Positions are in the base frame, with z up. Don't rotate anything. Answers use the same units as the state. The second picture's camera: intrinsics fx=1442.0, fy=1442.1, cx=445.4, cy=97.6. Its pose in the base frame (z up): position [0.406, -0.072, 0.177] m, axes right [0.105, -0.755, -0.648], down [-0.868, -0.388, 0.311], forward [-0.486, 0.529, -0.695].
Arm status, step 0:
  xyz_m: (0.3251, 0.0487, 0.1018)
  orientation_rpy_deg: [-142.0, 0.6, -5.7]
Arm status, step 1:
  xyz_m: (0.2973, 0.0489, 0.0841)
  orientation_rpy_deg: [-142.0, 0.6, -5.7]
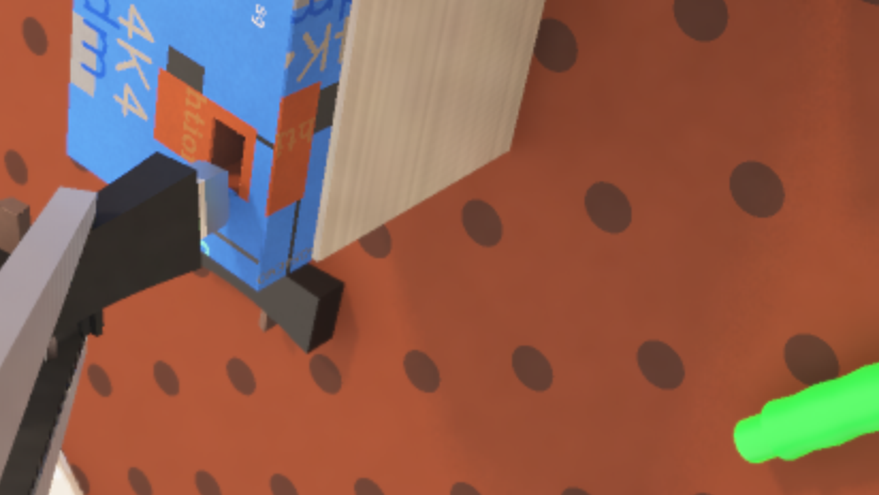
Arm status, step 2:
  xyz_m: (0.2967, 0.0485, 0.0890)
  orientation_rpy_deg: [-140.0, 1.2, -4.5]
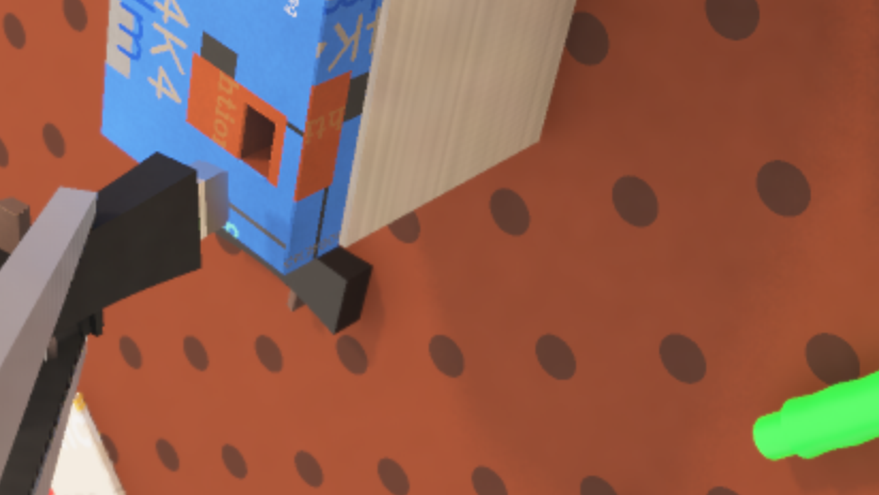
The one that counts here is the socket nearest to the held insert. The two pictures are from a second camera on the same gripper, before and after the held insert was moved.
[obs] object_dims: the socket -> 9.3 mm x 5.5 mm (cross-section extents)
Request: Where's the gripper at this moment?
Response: (0.2967, 0.0485, 0.0890)
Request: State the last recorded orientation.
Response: [-140.0, 1.2, -4.5]
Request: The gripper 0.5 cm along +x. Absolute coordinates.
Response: (0.3017, 0.0485, 0.0890)
